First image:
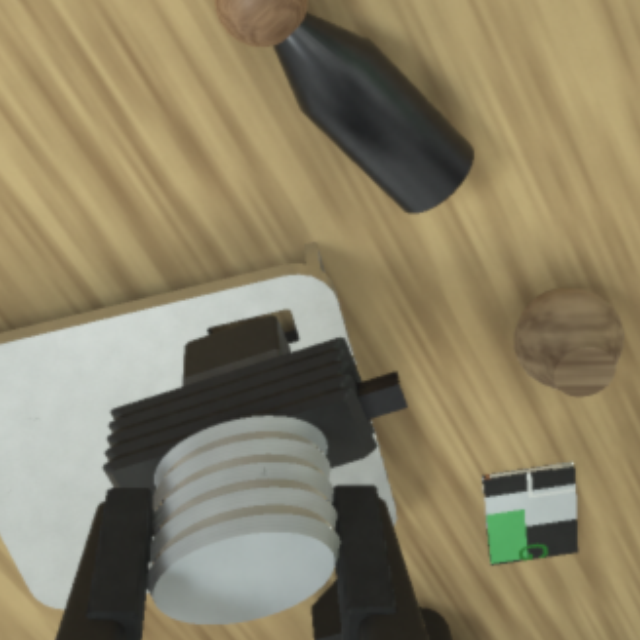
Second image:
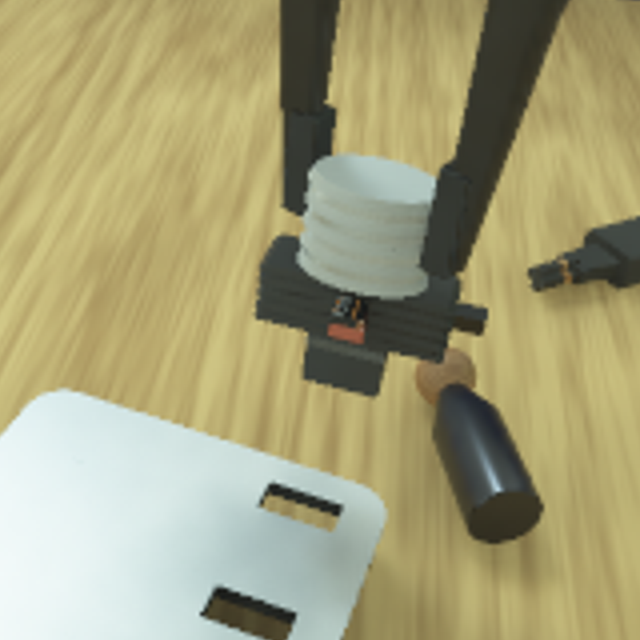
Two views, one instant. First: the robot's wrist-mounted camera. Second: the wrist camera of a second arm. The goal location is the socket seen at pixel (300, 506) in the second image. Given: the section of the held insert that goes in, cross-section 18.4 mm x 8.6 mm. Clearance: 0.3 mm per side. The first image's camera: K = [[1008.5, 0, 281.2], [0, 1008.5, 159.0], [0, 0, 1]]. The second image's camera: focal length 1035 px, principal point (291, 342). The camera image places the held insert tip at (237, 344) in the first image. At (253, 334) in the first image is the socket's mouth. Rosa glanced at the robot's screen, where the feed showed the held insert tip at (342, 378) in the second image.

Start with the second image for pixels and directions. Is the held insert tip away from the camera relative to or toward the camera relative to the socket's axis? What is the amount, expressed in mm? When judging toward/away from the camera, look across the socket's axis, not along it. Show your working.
The second image: leading end at (342, 378), socket at (300, 506)
The first image: leading end at (237, 344), socket at (253, 334)
Let g be the gap along the axis, d the offset away from the second image's camera, and s the offset to the right in the second image
s ≈ 4.6 mm
In the second image it looks 30.7 mm out along the axis: 0.68 g + 0.73 d - 0.01 s = 30.7
In the first image it looks 1.7 mm out along the axis: 0.59 g - 0.73 d - 0.34 s = 1.7
Solving: g = 26.8 mm, d = 17.2 mm
Final answer: away, 17.2 mm

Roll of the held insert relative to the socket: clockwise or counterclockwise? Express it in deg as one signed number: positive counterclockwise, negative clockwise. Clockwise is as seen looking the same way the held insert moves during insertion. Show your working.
Across its leading end, its midline runs from (306, 368) to (378, 387)
Matched to the socket, that would run from (307, 367) to (378, 389)
So it's rolled about 5° counterclockwise
Final answer: 5

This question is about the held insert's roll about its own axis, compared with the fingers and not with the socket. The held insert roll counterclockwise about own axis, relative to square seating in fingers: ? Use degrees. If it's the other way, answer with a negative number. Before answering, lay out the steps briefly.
Across its leading end, its midline runs from (306, 368) to (378, 387)
Square in the fingers, that would run from (311, 361) to (374, 394)
So it's rolled about 20° counterclockwise
Final answer: 20

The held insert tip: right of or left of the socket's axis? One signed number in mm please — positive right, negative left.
4.6
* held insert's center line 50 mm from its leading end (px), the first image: (243, 559)
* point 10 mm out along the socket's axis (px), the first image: (254, 363)
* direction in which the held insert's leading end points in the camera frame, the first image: [-0.06, -0.46, 0.89]
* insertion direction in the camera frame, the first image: [-0.04, -0.45, 0.89]
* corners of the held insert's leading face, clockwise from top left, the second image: (310, 358), (382, 376), (375, 398), (302, 379)
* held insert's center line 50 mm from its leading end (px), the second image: (376, 193)
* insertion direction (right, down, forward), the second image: [-0.10, 0.78, 0.62]
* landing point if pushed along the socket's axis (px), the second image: (328, 459)
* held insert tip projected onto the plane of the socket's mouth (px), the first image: (236, 267)
